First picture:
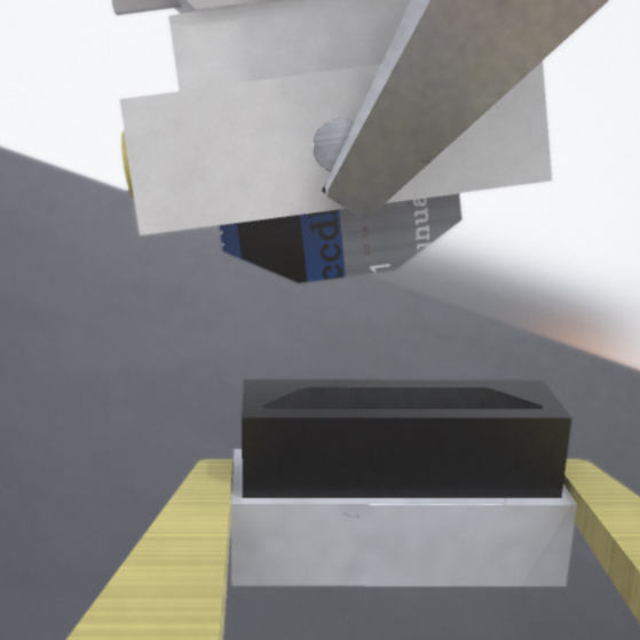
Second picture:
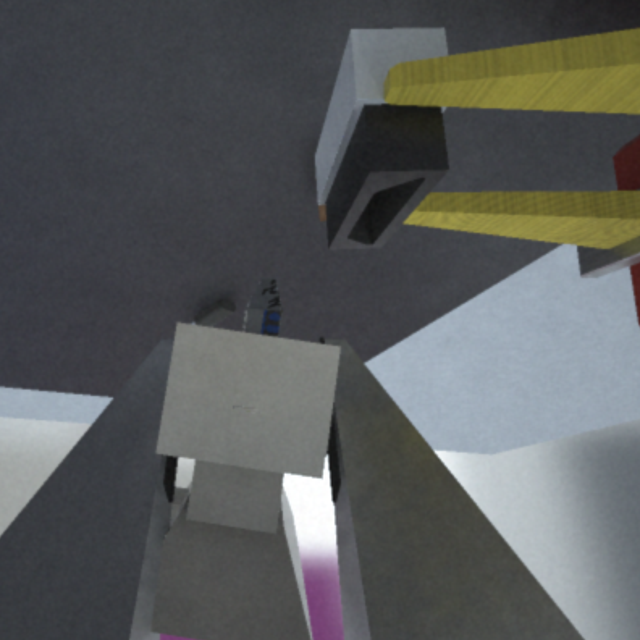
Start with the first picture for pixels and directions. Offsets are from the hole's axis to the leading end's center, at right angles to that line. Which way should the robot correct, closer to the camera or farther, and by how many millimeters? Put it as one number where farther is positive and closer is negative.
-20.5 mm
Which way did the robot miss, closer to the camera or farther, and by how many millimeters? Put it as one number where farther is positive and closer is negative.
+20.5 mm
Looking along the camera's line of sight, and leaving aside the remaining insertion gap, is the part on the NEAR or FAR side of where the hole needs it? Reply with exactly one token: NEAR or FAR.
FAR
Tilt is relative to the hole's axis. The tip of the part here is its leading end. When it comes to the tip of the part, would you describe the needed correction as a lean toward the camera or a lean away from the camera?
Away
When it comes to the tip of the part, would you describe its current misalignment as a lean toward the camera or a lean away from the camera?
Toward
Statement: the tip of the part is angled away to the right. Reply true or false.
true
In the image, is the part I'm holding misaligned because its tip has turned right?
Yes
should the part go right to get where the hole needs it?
yes
